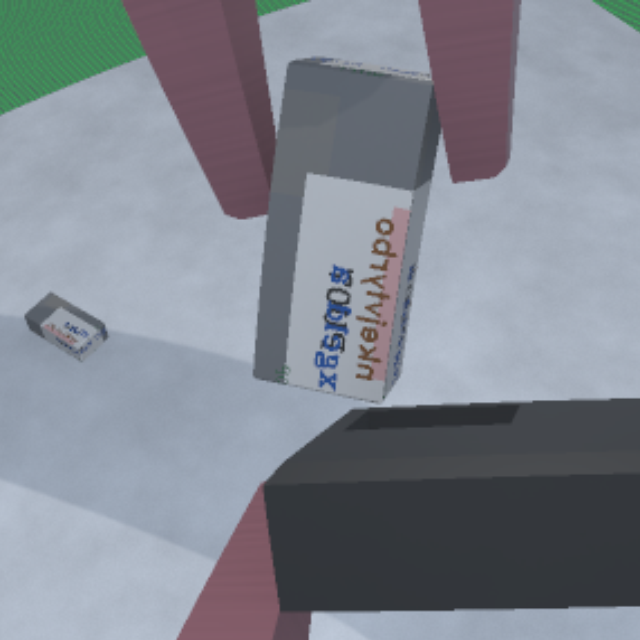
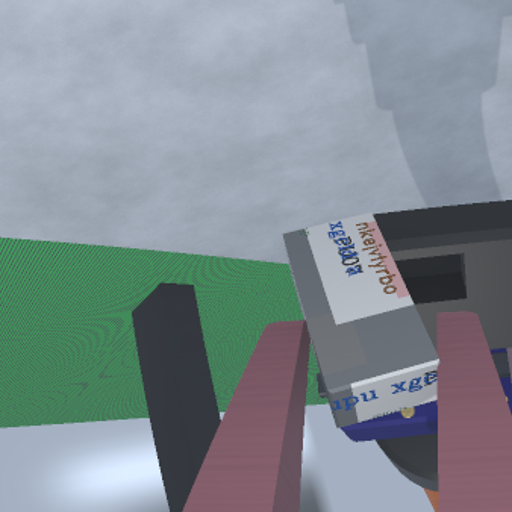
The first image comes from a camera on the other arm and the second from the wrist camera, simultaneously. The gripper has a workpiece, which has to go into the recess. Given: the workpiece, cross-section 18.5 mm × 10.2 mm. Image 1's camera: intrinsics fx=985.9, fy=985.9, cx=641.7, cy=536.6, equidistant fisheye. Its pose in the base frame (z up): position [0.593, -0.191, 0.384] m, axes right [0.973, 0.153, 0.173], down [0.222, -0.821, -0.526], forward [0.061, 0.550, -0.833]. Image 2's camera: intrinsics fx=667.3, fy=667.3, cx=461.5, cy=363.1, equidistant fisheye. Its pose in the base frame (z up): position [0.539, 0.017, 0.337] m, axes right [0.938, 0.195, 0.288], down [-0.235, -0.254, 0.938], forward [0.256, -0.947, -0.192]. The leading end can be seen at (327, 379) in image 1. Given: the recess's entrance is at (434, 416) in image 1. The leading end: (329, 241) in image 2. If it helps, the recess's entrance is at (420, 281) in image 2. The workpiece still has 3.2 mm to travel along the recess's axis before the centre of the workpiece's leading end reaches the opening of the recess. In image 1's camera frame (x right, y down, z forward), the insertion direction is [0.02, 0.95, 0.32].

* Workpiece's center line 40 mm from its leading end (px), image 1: (367, 88)
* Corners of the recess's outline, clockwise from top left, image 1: (343, 430), (367, 411), (520, 404), (510, 424)
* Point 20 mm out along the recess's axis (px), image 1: (425, 252)
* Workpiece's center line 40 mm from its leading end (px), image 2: (382, 384)
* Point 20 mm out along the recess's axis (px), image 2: (425, 334)
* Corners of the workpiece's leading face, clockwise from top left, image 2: (284, 233), (368, 213), (372, 248), (292, 268)
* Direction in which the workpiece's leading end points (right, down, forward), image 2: [-0.35, -0.71, 0.61]
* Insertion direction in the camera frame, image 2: [-0.10, -0.62, 0.78]
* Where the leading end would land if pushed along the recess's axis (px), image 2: (330, 234)
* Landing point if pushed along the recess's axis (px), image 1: (329, 401)
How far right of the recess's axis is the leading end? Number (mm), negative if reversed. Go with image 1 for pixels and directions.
-13
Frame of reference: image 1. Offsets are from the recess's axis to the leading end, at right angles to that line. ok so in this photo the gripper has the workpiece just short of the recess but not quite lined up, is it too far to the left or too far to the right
too far to the left
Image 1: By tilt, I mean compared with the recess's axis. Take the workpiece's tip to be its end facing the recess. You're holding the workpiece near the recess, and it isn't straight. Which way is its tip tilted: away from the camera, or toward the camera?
away
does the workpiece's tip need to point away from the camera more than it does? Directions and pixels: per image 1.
no
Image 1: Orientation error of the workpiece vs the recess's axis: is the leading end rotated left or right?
Left
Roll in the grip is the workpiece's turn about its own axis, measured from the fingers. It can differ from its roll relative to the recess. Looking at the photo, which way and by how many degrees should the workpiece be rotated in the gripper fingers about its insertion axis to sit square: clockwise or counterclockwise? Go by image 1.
counterclockwise, 2.5°
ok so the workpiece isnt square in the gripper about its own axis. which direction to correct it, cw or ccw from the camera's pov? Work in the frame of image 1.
ccw
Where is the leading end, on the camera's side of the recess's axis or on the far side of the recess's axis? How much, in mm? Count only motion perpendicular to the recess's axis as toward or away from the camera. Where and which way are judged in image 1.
Far side, 18 mm
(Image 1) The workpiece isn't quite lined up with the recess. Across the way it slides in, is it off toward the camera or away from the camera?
away
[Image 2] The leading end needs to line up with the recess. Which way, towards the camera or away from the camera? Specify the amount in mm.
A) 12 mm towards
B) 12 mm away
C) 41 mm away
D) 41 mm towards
B
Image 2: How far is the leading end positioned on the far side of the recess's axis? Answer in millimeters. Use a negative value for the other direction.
-12
